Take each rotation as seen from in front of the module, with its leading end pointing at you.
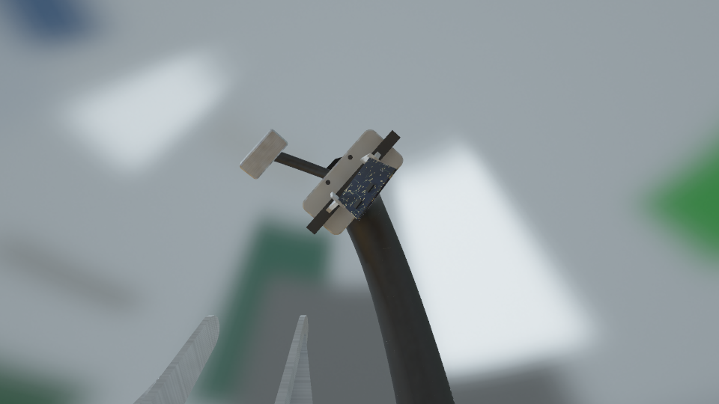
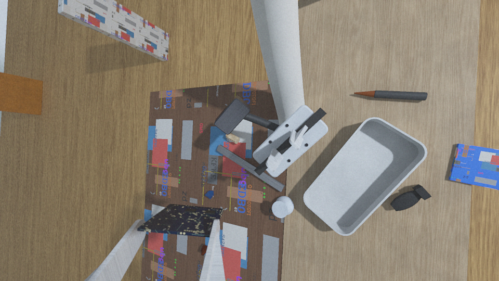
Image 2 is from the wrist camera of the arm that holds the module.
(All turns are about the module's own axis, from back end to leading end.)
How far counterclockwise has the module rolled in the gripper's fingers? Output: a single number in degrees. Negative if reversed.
5
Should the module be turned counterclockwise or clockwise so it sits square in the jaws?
clockwise
